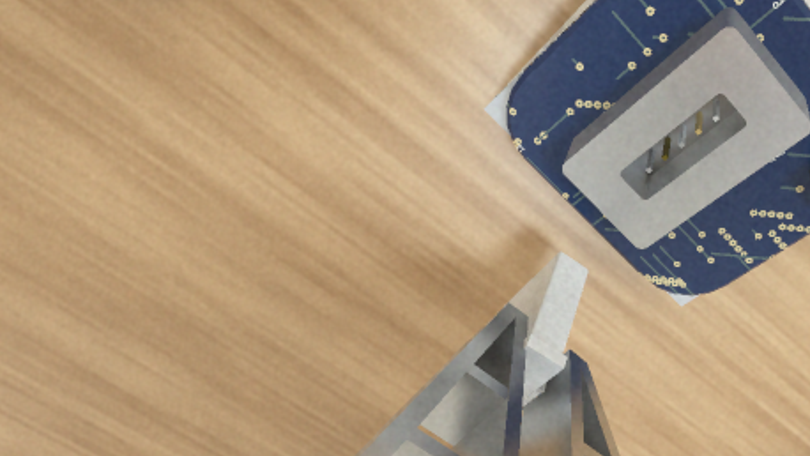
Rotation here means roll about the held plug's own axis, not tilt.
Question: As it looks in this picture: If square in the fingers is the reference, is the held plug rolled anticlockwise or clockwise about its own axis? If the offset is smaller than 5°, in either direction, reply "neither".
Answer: Anticlockwise
